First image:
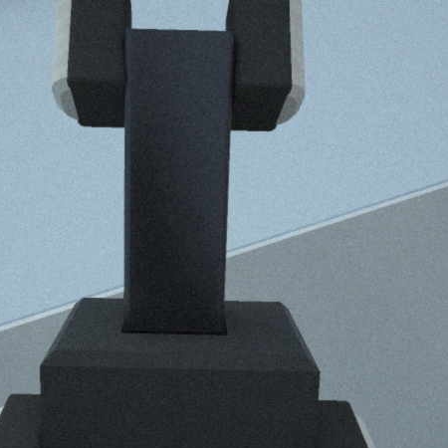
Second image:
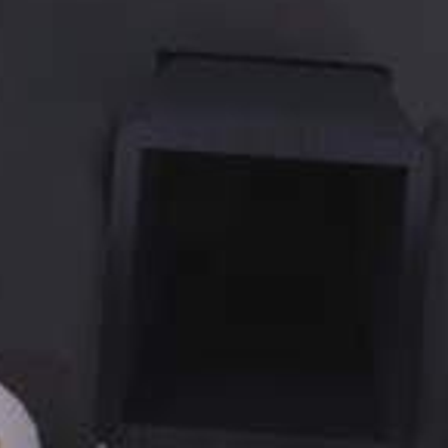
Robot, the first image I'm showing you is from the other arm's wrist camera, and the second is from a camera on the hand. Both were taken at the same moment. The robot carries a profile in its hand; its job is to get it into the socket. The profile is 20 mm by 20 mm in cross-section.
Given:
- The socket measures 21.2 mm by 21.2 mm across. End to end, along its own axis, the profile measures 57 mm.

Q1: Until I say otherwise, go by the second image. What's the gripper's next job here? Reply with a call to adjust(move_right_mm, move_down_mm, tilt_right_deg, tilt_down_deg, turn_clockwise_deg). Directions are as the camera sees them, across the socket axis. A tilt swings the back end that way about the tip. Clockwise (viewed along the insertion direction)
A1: adjust(-0.2, 0.2, 0, 0, 0)
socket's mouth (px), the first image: (175, 317)
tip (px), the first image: (174, 316)
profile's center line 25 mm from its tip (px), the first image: (176, 198)
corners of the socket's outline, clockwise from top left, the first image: (129, 302), (222, 304), (228, 335), (120, 333)
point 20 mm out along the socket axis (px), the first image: (177, 225)
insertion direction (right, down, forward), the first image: [-0.02, 0.98, 0.21]
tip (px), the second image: (267, 176)
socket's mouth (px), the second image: (265, 177)
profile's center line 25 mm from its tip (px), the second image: (266, 217)
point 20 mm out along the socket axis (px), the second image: (264, 209)
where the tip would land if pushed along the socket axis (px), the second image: (267, 175)
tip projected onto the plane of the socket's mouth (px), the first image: (174, 318)
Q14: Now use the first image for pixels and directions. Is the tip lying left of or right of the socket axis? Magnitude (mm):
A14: 0.2 mm left
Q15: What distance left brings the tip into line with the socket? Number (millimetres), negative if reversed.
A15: -0.2
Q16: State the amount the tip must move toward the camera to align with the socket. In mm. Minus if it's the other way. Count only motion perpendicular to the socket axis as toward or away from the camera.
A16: -0.2
